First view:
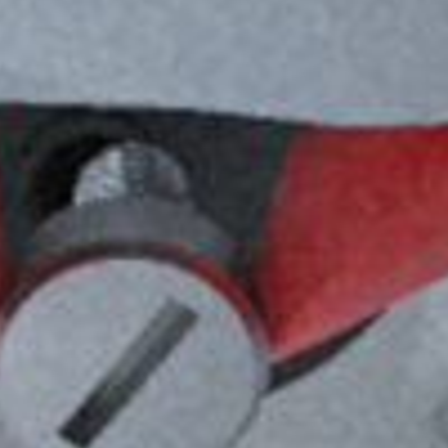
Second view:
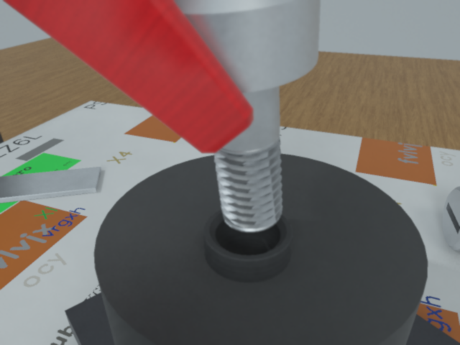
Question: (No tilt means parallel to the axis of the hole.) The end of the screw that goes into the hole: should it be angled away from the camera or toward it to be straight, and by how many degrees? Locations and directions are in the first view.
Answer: Toward the camera, 5°
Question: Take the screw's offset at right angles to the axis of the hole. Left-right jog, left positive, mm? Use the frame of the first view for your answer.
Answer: 7 mm
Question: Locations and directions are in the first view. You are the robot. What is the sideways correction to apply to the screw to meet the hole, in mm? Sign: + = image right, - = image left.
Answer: -7 mm
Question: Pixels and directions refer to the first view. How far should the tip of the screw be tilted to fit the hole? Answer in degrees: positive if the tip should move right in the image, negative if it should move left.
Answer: -7°
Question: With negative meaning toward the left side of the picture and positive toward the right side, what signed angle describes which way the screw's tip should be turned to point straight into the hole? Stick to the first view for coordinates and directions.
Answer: -7°
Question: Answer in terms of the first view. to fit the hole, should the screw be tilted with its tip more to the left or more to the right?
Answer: left
